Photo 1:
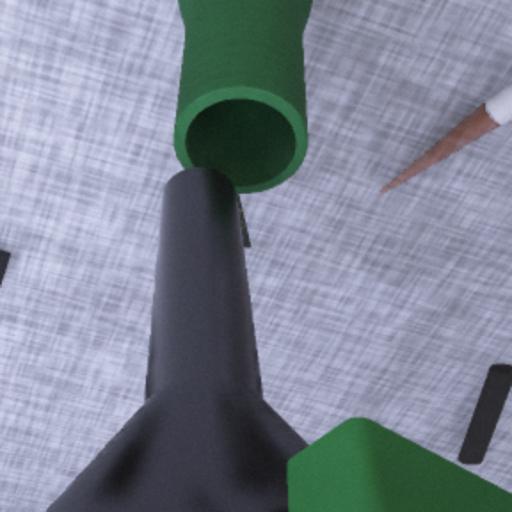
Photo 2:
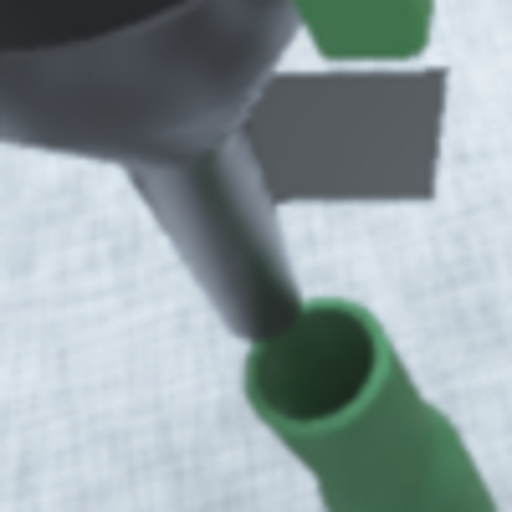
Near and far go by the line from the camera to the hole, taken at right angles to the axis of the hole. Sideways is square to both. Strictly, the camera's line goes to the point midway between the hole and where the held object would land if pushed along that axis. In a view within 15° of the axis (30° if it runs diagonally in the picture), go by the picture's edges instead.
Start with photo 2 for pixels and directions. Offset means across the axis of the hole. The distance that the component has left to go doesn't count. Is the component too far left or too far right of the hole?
left
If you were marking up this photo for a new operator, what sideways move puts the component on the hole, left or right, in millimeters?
Right, 1.2 mm
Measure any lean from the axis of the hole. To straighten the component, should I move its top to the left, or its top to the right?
Top to the left
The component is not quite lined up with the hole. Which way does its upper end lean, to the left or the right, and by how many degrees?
To the right, 5°
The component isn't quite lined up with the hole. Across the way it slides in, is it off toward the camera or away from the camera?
away
